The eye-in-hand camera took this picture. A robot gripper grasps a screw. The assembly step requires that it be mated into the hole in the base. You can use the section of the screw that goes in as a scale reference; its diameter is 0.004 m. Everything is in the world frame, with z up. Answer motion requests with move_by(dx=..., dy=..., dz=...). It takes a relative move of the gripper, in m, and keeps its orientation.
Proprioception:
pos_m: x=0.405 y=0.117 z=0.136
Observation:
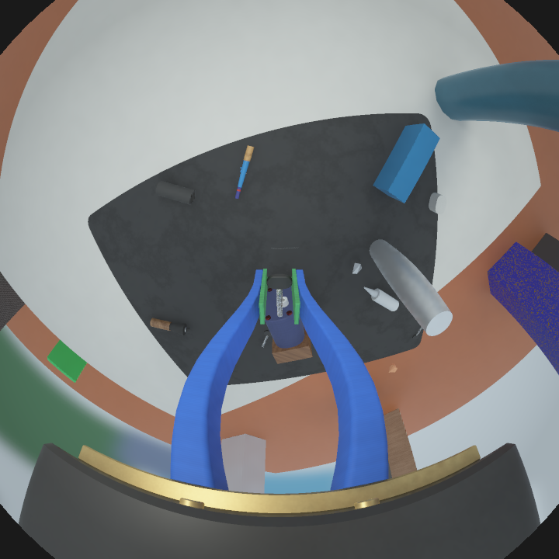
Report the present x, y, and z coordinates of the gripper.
x=0.405 y=0.117 z=0.136
